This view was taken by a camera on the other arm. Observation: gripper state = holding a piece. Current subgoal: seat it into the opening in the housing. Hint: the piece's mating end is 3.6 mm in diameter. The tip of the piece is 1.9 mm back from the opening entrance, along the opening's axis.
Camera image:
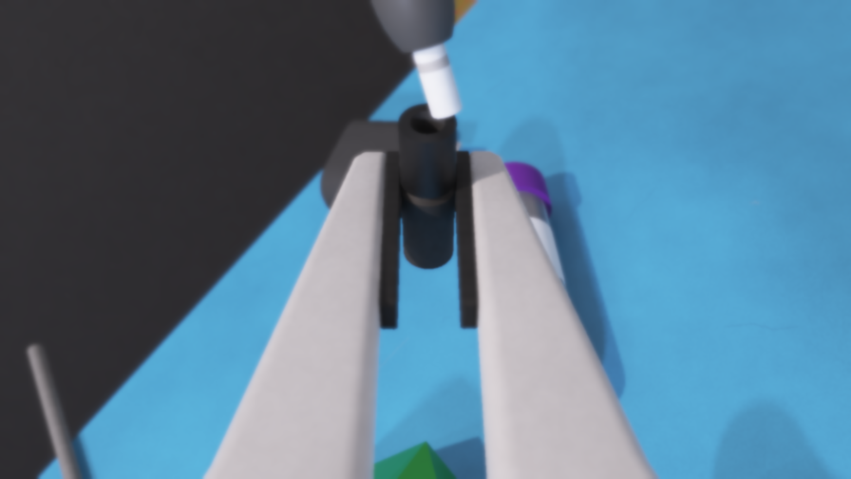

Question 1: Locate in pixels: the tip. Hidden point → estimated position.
[447, 112]
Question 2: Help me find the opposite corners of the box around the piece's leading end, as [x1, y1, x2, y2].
[432, 105, 462, 118]
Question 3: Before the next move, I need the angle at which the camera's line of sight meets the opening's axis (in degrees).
49°
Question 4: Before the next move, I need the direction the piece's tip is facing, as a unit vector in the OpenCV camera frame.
[0.28, 0.87, 0.41]
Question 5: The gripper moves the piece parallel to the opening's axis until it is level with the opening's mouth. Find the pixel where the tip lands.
[447, 124]
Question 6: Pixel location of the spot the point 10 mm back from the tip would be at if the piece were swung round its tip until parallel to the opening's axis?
[448, 38]
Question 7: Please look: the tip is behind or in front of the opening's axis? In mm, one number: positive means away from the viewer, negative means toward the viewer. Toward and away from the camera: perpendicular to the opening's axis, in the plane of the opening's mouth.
-0.4
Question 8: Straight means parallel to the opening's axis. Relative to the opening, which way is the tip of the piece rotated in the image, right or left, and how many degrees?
Right, 16 degrees
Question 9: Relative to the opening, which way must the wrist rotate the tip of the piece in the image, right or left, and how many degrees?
Left, 16 degrees
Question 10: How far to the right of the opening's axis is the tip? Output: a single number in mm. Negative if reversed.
2.3
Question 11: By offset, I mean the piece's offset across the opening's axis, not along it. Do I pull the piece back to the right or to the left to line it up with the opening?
left
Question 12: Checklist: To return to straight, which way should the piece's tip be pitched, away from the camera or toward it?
The tip should be pitched 23° away from the camera.
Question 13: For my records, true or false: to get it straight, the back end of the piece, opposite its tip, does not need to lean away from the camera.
True
